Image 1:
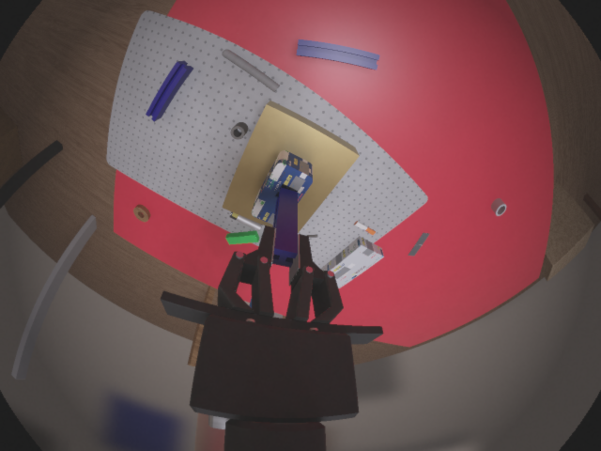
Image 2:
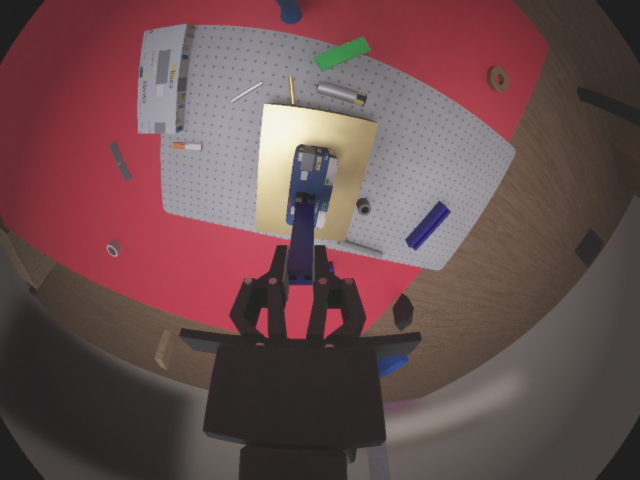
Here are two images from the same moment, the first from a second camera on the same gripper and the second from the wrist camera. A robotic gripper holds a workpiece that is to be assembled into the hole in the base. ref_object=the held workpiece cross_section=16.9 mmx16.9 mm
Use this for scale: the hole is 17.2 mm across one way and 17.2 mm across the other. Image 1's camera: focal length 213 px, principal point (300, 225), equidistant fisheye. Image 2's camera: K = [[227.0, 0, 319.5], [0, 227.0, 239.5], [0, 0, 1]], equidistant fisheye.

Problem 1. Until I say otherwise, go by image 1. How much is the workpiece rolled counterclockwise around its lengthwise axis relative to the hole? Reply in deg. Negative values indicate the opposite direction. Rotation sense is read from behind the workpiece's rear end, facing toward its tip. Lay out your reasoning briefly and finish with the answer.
Across its tip, its midline runs from (278, 194) to (294, 198)
Matched to the hole, that would run from (279, 193) to (294, 200)
So it's rolled about 10° counterclockwise
Answer: 10
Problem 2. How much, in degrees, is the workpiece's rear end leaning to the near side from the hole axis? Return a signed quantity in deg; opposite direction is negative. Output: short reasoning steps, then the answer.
Tip at (286, 196)
50 mm back along its center line: (284, 231)
If it were straight, that would be at (281, 232)
The difference has a component of 2.0 px to the near side
At about 0.87 px/mm, that's 2.0 / 0.87 = 2.3 mm
Its rear end leans asin(2.3 / 50) = 3° that way, so its tip points to the far side
Answer: 3
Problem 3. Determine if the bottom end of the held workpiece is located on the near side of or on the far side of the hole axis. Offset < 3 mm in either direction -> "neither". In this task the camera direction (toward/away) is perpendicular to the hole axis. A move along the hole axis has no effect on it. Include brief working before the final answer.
Image 1: tip at (286, 196), hole at (286, 194)
Image 2: tip at (305, 211), hole at (304, 201)
Let g be the gap along the axis, d the offset away from image 1's camera, and s the offset to the right in image 1
s ≈ 0.6 mm
In image 1 it looks 2.6 mm out along the axis: 0.58 g + 0.82 d = 2.6
In image 2 it looks 10.0 mm out along the axis: 0.47 g - 0.86 d + 0.21 s = 10.0
Solving: g = 11.7 mm, d = -5.1 mm
Answer: Near side
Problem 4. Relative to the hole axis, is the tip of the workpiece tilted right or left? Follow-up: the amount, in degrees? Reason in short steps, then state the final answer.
Tip at (286, 196)
50 mm back along its center line: (284, 231)
If it were straight, that would be at (281, 232)
The difference has a component of 2.3 px right
At about 1.24 px/mm, that's 2.3 / 1.24 = 1.9 mm
Its rear end leans asin(1.9 / 50) = 2° that way, so its tip points left
Answer: Left, 2°
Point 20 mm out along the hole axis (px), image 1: (284, 205)
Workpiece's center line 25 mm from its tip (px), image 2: (303, 228)
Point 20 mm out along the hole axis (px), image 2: (304, 211)
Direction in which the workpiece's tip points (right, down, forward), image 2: [-0.01, -0.65, 0.76]
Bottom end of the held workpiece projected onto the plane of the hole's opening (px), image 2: (305, 205)
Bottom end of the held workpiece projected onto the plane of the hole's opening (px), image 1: (287, 190)
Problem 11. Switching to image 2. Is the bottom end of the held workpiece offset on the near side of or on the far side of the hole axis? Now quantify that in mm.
Far side, 5.1 mm
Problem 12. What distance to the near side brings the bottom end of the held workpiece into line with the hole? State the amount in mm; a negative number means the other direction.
5.1
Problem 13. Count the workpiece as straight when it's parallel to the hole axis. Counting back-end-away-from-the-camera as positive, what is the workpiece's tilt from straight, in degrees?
3 degrees
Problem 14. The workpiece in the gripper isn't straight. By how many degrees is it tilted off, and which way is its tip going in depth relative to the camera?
3°, tip toward the camera
